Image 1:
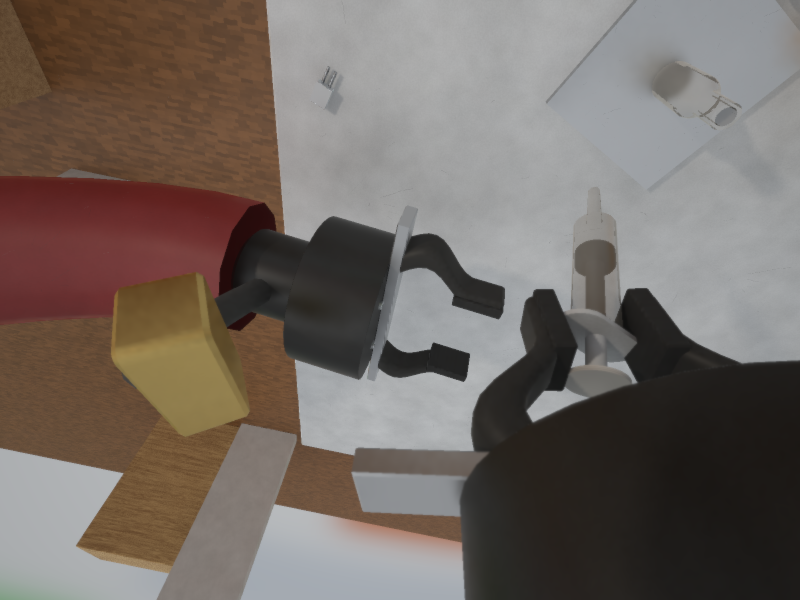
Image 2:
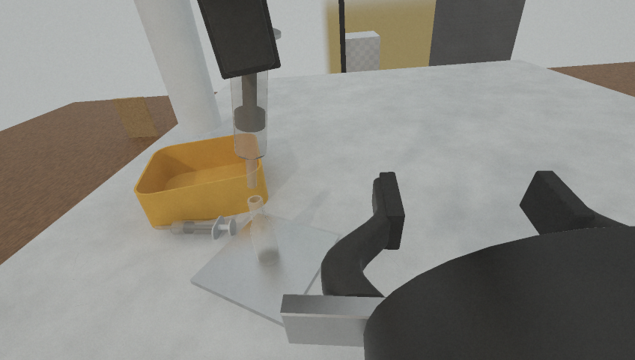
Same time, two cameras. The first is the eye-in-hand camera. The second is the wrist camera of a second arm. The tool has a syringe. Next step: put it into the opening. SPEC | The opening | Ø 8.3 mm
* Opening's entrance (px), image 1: (725, 116)
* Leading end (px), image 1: (593, 191)
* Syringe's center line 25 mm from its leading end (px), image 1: (594, 234)
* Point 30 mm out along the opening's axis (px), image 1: (762, 141)
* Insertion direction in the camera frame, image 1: [0.14, -0.68, 0.72]
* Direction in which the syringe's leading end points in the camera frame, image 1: [0.28, -0.79, 0.55]
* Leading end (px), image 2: (251, 185)
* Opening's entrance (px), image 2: (254, 199)
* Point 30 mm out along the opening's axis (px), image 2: (246, 166)
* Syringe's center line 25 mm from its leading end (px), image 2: (250, 143)
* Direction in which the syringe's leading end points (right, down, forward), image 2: [-0.13, 0.77, 0.63]
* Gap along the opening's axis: 0.0528 m
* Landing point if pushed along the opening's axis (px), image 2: (269, 259)
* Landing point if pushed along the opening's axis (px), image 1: (569, 142)
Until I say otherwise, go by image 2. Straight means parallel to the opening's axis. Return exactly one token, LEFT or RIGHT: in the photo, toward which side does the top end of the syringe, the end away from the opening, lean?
RIGHT
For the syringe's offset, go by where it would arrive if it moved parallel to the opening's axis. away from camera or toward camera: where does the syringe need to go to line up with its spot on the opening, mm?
away from camera, 66.8 mm
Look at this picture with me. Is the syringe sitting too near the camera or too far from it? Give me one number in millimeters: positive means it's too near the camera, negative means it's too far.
+66.8 mm
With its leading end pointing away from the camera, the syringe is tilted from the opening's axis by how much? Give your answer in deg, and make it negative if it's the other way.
+10.9
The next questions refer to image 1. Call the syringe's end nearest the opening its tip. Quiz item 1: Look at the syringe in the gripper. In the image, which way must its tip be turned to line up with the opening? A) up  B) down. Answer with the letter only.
B
